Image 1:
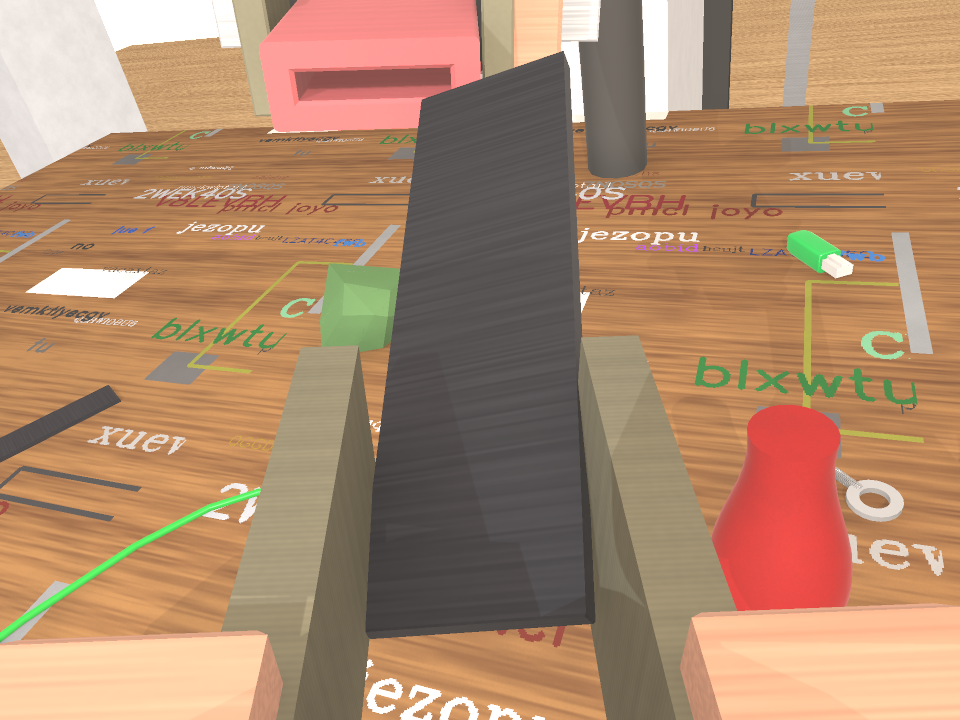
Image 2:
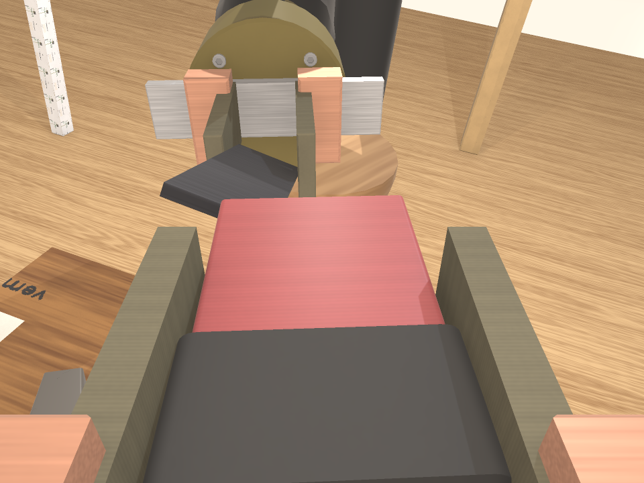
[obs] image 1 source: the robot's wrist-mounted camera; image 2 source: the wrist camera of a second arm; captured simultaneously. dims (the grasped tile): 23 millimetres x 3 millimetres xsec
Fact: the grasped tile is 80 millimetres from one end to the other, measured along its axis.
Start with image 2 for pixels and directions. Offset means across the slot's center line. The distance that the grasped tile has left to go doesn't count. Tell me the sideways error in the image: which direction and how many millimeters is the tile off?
Left, 18.8 mm
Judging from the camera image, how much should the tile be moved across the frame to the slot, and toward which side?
18.8 mm toward the right
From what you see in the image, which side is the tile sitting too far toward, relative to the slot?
The left
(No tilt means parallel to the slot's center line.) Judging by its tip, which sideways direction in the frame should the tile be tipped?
Right
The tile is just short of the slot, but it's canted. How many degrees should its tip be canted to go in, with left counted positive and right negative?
-7°
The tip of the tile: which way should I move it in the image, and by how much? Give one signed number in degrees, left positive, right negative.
-7°
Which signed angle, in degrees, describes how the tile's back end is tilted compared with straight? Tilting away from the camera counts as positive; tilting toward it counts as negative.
+19°
